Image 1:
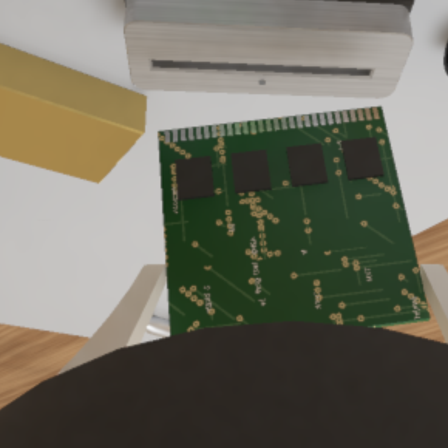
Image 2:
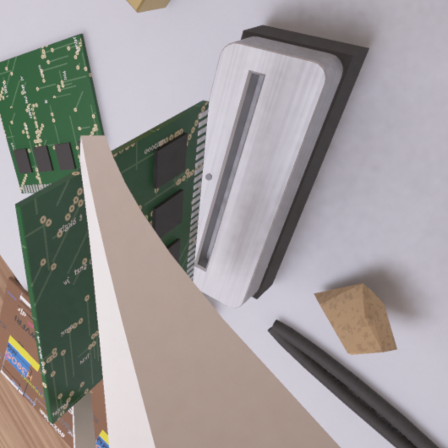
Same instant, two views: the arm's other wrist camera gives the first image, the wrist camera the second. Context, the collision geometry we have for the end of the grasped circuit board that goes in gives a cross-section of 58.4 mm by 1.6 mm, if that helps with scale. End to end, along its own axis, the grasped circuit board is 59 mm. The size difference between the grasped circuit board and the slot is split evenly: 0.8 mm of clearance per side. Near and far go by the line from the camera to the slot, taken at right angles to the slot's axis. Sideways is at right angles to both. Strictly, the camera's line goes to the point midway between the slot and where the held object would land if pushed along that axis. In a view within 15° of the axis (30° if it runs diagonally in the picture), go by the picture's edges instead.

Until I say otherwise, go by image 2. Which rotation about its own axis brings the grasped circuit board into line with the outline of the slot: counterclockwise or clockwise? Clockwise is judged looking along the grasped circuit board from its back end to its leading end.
clockwise

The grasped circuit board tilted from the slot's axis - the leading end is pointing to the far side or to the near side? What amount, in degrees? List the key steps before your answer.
If it were straight, the grasped circuit board would be seen about 37° from end-on
It's seen about 41° from end-on
Its back end leans 41 - 37 = 4° to the far side, so its leading end points to the near side
Answer: 4 degrees to the near side

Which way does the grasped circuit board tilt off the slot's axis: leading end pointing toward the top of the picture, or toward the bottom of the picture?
up
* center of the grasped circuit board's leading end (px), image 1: (270, 119)
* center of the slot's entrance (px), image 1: (263, 69)
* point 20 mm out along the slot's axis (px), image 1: (265, 130)
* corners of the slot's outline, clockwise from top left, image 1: (151, 61), (372, 70), (369, 78), (152, 69)
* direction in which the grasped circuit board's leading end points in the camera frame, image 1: [-0.13, -0.90, 0.42]
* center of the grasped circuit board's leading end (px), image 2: (196, 211)
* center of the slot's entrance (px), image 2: (224, 183)
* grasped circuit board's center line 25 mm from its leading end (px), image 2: (138, 255)
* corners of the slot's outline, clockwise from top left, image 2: (250, 73), (262, 76), (204, 269), (196, 265)
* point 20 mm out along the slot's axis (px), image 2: (186, 206)
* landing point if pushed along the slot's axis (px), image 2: (230, 189)
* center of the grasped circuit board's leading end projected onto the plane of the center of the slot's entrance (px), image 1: (268, 65)

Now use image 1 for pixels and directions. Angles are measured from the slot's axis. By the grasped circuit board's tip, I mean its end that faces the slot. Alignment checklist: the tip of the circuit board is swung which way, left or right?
left

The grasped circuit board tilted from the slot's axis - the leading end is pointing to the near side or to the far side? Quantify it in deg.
1 degree to the near side
